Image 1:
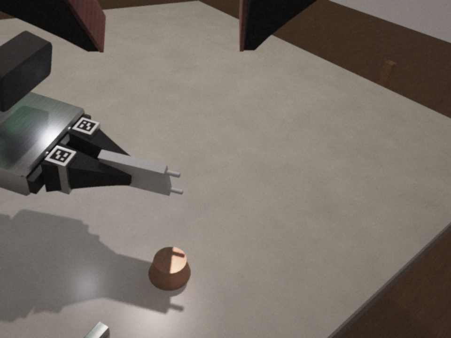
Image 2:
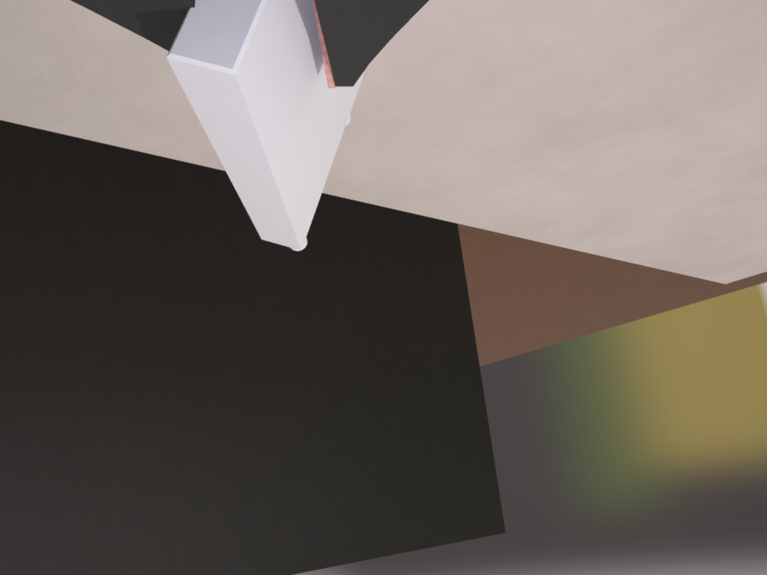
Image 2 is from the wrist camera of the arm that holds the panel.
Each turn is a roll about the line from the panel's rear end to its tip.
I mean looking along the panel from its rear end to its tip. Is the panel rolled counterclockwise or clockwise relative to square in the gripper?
Clockwise
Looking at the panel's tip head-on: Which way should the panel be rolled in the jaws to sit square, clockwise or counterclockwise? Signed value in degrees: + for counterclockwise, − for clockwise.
-17
